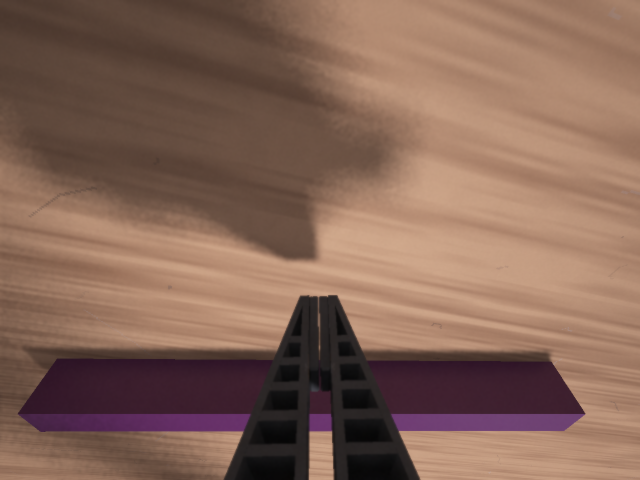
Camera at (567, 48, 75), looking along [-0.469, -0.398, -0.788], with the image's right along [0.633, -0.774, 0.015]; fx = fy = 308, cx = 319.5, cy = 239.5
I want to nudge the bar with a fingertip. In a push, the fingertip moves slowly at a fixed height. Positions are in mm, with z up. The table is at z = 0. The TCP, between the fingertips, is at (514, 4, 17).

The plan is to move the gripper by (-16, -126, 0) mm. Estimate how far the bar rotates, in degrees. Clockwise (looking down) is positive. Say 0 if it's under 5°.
15

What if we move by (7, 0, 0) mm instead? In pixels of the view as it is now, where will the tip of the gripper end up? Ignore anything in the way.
(334, 294)

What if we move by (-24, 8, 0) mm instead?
(249, 336)

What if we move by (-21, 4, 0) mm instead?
(265, 336)

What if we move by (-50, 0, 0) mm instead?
(231, 378)

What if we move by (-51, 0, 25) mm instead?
(213, 459)

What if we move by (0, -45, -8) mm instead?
(415, 341)
